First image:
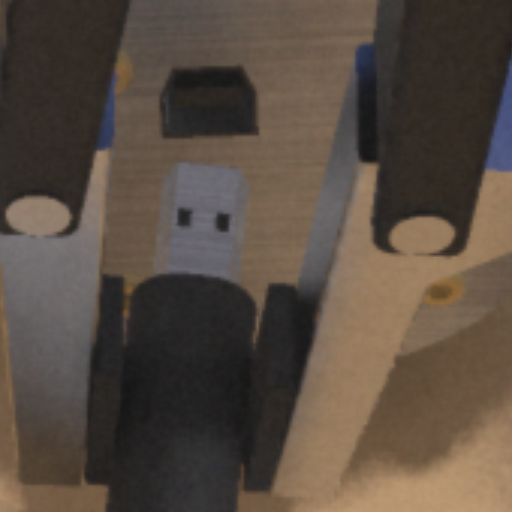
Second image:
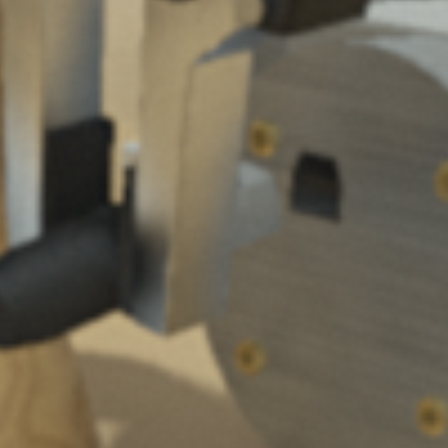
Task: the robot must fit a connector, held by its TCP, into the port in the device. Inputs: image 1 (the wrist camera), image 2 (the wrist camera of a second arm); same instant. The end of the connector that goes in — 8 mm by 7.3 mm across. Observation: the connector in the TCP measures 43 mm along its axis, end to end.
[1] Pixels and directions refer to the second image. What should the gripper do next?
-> Swing the connector's tail end 13.3° toward the top of the picture and 9.7° nearer to the camera, pivoting on its tip. Turn it 7.9° anticlockwise, as seen from its tail end. Then slide it straight in.
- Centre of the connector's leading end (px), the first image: [206, 182]
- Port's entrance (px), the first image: [208, 102]
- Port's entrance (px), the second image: [316, 185]
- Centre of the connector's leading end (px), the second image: [261, 193]
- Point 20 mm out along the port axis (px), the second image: [208, 199]
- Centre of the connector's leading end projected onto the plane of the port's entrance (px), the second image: [315, 185]
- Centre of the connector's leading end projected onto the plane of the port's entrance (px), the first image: [207, 103]
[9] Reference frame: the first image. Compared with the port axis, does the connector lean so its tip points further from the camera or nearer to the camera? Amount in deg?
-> Nearer, 15.7°
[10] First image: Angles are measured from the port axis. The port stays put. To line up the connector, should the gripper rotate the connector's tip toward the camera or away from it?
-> Rotate the tip 15.7° away from the camera.
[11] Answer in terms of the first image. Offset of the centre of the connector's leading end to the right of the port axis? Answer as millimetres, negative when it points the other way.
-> 0
